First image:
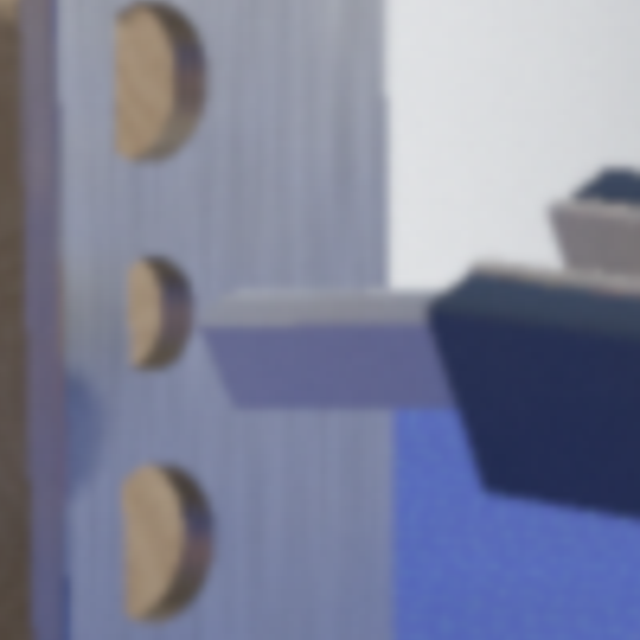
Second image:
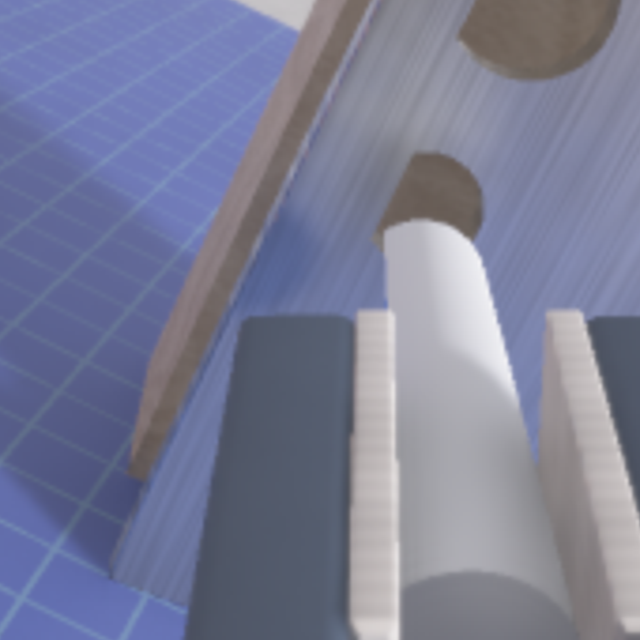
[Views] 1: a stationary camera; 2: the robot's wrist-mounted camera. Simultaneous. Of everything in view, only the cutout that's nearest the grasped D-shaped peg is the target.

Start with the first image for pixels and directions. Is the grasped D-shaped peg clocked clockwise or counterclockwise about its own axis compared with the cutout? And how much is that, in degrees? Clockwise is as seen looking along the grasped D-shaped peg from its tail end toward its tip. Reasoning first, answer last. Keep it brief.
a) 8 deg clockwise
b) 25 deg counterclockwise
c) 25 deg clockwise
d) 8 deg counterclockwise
Across its tip, its midline runs from [215, 300] to [260, 401]
Matched to the cutout, that would run from [234, 293] to [241, 409]
So it's rolled about 25° counterclockwise
=> b
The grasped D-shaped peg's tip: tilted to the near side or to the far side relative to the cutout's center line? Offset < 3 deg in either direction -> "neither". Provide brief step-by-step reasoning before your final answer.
Tip at [237, 351]
30 mm back along its center line: [417, 349]
If it were straight, that would be at [434, 367]
The difference has a component of 16.9 px to the near side
At about 6.38 px/mm, that's 16.9 / 6.38 = 2.6 mm
Its tail end leans asin(2.6 / 30) = 5° that way, so its tip points to the far side
=> far side
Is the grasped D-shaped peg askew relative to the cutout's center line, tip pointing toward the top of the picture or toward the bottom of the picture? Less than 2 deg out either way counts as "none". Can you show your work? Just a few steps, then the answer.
Tip at [237, 351]
30 mm back along its center line: [417, 349]
If it were straight, that would be at [434, 367]
The difference has a component of 17.2 px toward the top of the picture
At about 9.34 px/mm, that's 17.2 / 9.34 = 1.8 mm
Its tail end leans asin(1.8 / 30) = 3° that way, so its tip points toward the bottom of the picture
=> down
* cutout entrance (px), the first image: [153, 314]
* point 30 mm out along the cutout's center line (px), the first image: [344, 329]
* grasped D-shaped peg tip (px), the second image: [420, 282]
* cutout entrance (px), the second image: [423, 209]
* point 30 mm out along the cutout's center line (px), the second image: [449, 320]
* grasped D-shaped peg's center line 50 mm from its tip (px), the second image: [444, 485]
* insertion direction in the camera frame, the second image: [-0.05, -0.45, 0.89]
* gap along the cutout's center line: 13.2 mm
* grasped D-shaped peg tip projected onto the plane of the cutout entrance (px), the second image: [411, 237]
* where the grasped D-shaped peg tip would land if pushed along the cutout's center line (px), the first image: [155, 344]
